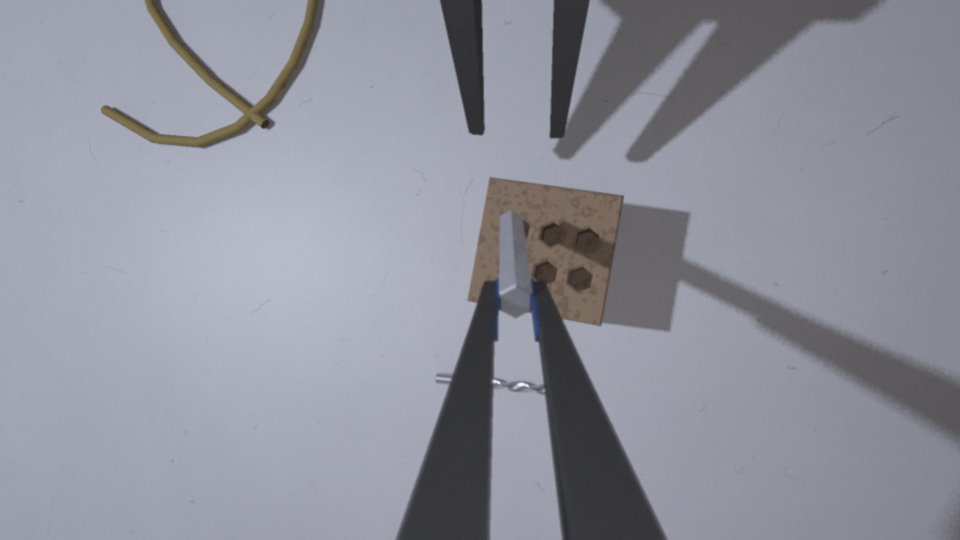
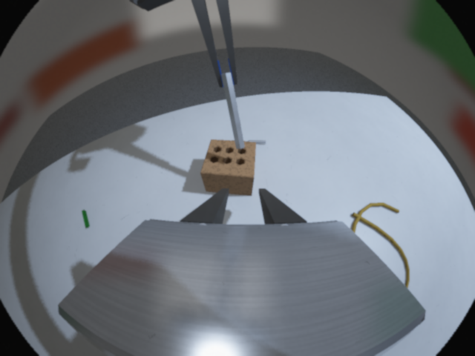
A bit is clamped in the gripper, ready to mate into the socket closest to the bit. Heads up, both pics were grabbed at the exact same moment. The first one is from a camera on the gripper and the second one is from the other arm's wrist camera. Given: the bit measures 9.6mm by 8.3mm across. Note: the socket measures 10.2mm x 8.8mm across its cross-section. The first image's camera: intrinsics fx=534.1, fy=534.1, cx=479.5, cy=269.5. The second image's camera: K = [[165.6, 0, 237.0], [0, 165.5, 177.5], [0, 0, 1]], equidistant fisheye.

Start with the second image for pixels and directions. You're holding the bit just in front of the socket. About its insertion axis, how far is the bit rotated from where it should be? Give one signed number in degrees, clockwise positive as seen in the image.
-8°
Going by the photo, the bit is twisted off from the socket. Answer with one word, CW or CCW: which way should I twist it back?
CW
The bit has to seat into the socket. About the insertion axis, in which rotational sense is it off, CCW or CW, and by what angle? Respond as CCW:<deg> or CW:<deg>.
CCW:8
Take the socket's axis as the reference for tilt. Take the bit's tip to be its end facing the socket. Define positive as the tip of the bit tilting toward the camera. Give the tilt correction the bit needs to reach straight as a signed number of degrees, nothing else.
-24
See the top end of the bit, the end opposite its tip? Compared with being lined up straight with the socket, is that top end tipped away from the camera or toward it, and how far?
Away from the camera, 24 degrees.
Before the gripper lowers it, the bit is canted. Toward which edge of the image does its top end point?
Left
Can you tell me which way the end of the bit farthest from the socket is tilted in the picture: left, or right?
Left
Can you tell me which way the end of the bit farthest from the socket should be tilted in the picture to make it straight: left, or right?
Right
